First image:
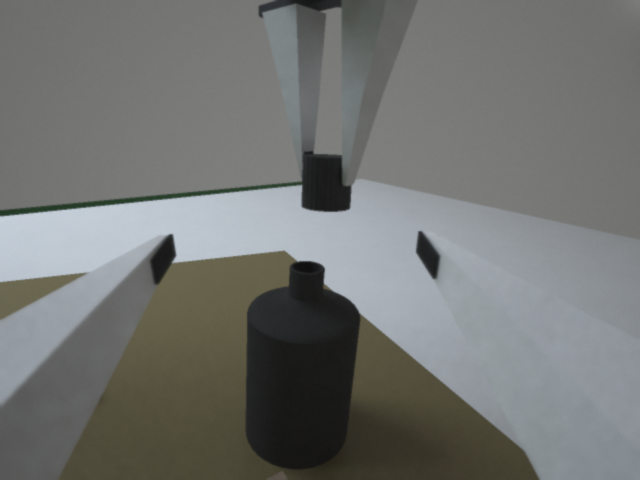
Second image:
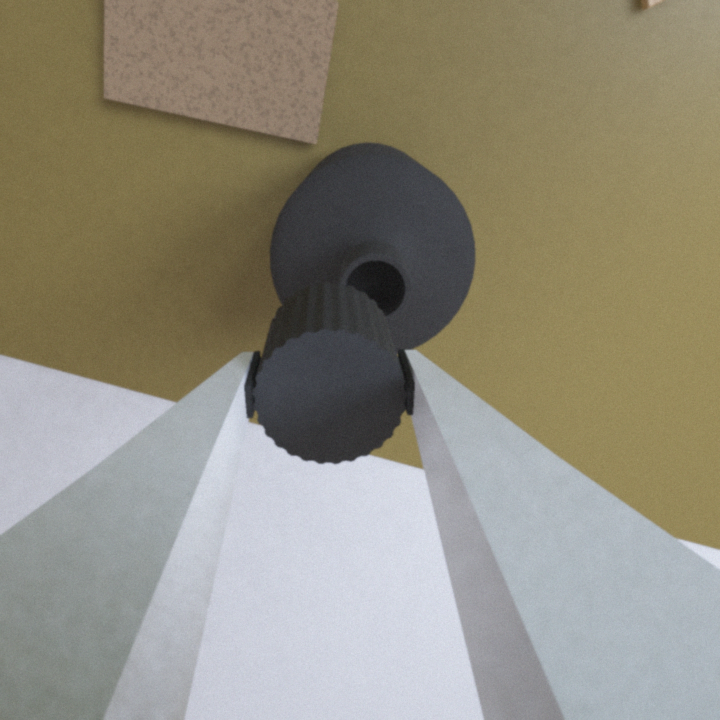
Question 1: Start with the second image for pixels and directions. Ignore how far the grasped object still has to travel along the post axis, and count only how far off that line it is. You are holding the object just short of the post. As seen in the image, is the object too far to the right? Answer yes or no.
No

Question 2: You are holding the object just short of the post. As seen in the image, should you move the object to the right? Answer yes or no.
Yes

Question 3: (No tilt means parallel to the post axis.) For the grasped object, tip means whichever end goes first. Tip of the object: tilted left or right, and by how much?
Left by 3°
